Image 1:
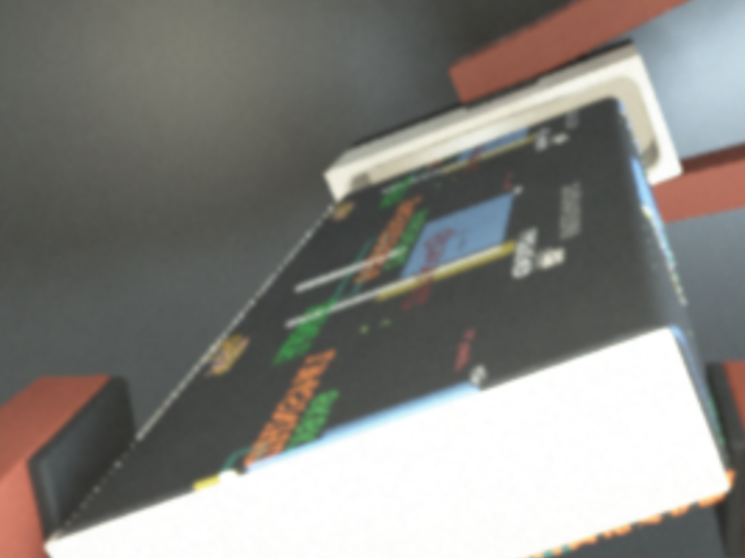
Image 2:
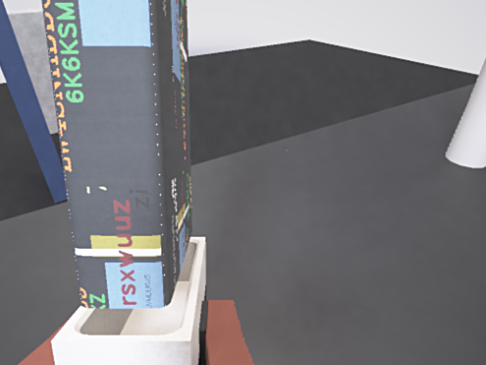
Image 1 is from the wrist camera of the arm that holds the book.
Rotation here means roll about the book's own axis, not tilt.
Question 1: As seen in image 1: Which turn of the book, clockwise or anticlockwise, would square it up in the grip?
clockwise

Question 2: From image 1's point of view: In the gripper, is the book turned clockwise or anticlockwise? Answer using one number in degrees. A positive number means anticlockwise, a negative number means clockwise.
20

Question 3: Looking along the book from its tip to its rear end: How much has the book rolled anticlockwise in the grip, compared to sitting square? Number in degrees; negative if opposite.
-20
